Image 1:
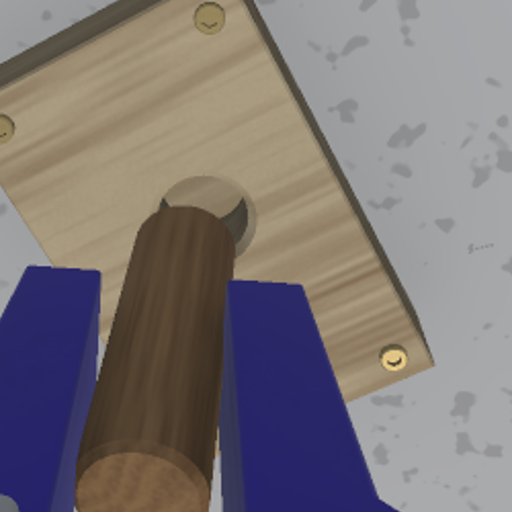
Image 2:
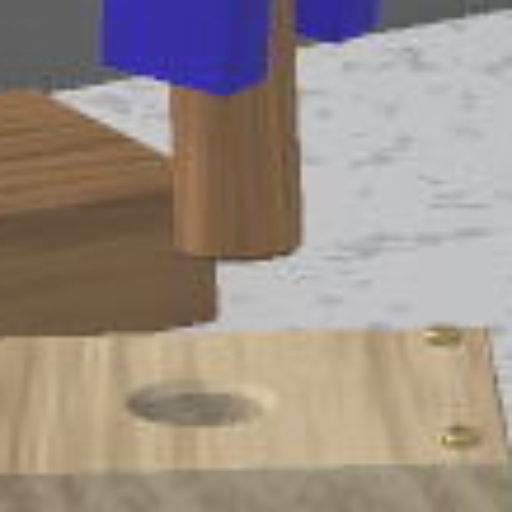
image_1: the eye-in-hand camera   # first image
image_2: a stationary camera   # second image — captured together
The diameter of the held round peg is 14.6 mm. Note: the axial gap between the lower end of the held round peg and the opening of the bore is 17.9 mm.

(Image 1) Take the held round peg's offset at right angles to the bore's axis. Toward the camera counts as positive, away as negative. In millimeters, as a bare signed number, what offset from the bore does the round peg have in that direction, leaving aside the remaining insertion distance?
4.2

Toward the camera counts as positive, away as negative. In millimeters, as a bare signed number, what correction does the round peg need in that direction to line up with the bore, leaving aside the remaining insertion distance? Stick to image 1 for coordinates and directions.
-4.2

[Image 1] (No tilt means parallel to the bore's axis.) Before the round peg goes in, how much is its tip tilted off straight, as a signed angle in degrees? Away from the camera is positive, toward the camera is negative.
-3.8°

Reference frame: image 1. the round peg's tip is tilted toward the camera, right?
yes

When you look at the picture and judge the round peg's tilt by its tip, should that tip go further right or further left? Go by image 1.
The tip should go further left.

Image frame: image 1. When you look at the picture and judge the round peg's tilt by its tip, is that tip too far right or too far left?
The tip is too far right.
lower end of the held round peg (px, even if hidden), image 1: (185, 246)
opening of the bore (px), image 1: (202, 220)
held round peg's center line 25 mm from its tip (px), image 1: (166, 348)
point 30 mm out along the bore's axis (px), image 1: (202, 315)
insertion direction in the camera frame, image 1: [0.05, -0.40, 0.92]
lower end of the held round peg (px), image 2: (240, 251)
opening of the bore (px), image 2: (201, 401)
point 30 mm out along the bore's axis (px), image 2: (194, 150)
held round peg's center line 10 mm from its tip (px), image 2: (236, 165)
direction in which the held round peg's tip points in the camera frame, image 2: [0.02, 0.96, 0.27]
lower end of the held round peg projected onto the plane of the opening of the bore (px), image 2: (244, 400)
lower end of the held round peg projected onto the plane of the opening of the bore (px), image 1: (187, 196)
